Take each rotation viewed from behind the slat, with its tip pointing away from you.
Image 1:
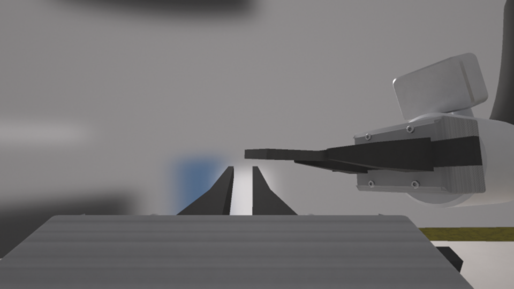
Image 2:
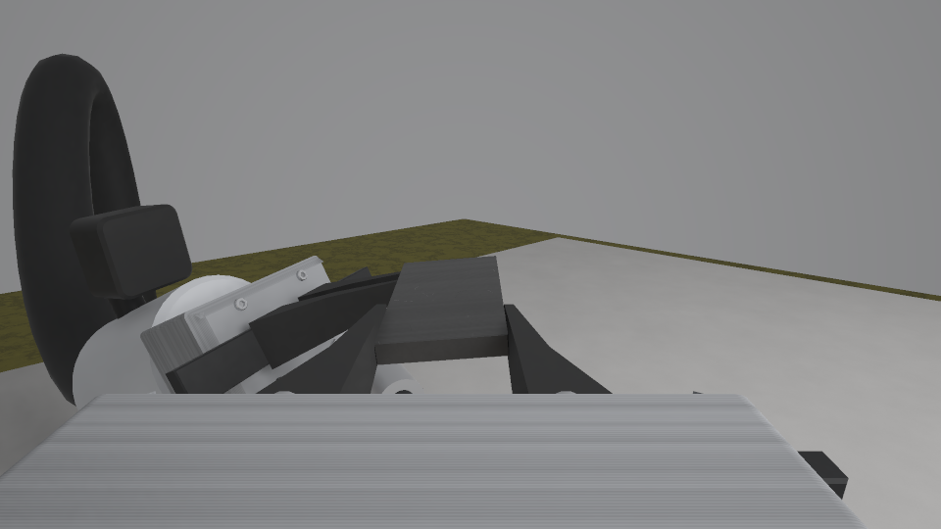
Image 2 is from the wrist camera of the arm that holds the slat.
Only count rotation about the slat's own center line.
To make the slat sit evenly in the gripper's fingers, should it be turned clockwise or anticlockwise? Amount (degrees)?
clockwise, 5°
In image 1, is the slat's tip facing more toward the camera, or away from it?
toward
